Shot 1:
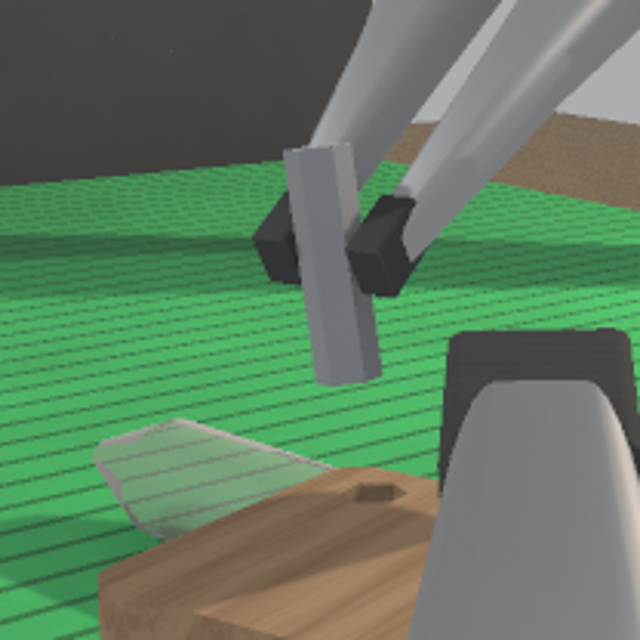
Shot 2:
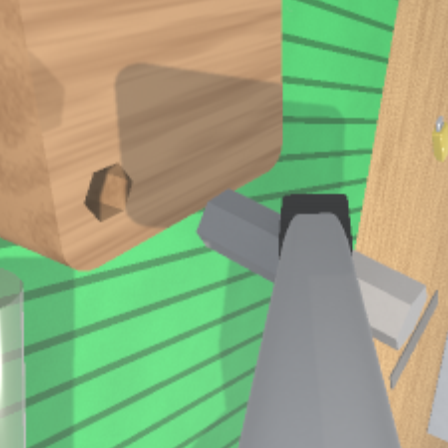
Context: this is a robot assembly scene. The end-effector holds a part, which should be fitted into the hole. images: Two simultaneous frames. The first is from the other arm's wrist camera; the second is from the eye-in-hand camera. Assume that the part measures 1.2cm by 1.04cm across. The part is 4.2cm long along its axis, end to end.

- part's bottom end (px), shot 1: (349,379)
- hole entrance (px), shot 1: (375,492)
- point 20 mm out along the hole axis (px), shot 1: (375,388)
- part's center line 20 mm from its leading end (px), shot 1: (334,269)
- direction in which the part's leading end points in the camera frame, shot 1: [0.11, 0.98, 0.17]
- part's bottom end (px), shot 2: (217,217)
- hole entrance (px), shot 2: (109,192)
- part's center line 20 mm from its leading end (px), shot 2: (304,262)
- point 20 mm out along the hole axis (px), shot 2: (186,217)
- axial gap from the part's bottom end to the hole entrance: 23 mm
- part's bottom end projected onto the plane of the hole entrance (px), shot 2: (131,189)
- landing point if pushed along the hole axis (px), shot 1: (349,499)
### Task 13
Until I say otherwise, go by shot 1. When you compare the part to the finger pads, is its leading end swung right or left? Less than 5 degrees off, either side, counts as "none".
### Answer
right
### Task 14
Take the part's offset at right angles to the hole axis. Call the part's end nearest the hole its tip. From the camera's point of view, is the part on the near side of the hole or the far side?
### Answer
The near side.
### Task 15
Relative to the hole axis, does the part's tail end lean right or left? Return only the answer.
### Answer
left
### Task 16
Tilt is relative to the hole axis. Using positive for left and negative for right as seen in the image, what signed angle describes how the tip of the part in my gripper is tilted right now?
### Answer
-8.0°
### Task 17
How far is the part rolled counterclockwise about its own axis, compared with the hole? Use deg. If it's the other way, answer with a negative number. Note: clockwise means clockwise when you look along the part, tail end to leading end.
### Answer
3.7
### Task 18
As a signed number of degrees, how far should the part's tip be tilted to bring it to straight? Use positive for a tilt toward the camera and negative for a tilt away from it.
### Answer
-5.9°
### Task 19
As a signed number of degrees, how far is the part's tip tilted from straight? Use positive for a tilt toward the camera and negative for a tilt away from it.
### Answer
+5.9°
